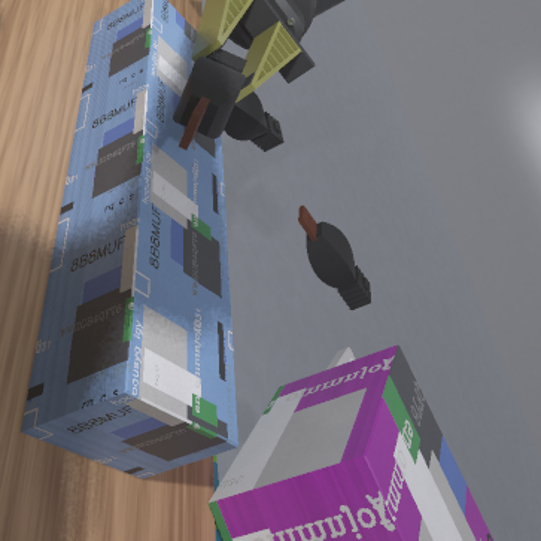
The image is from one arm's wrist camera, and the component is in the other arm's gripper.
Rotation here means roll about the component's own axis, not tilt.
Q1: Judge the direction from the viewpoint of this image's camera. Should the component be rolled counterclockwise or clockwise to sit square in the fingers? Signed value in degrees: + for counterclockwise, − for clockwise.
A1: -30
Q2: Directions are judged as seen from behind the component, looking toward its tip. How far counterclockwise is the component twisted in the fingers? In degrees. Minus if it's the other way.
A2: -30
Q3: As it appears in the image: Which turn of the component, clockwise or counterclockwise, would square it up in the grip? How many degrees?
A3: 30° clockwise
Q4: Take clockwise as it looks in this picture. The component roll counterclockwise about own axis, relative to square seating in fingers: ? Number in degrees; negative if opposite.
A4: 30
